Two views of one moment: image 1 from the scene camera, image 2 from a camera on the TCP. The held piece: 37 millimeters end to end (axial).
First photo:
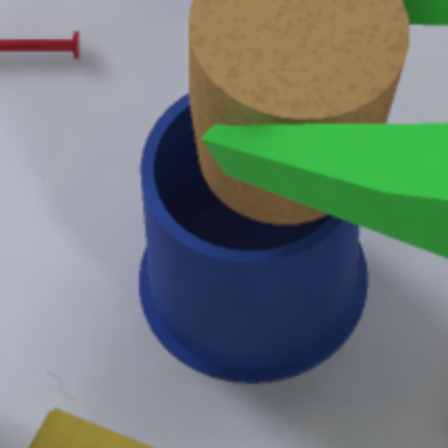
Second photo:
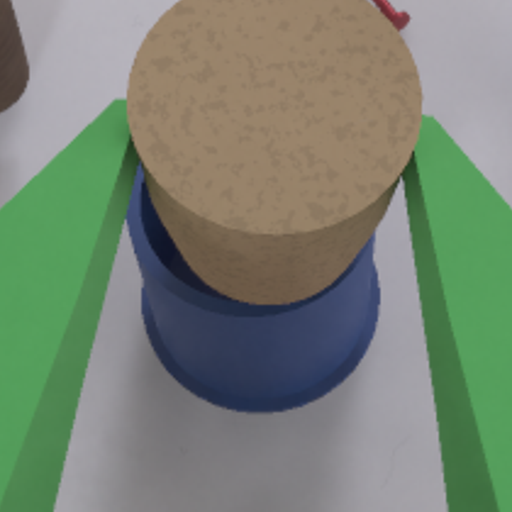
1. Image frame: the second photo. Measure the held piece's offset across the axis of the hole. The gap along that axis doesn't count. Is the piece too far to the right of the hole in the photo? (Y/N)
Y

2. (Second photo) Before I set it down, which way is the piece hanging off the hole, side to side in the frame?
Right

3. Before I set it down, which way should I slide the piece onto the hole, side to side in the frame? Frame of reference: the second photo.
Left

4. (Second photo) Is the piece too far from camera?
No

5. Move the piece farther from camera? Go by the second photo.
Yes

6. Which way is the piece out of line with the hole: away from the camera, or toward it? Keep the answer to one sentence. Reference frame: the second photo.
It is out of line toward the camera.

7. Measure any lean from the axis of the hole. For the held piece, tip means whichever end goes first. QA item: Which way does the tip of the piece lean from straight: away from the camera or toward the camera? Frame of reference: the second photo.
The tip leans 3.8° away from the camera.

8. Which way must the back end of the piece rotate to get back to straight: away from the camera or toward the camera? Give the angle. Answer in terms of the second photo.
Away from the camera, 3.8°

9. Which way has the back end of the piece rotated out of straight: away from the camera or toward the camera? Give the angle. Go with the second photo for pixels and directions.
Toward the camera, 3.8°

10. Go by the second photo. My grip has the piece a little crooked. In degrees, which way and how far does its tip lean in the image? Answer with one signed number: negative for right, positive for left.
2.6°

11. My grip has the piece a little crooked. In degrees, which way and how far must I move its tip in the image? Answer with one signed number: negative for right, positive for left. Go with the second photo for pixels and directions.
-2.6°

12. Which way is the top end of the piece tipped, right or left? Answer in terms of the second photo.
It's tipped right.
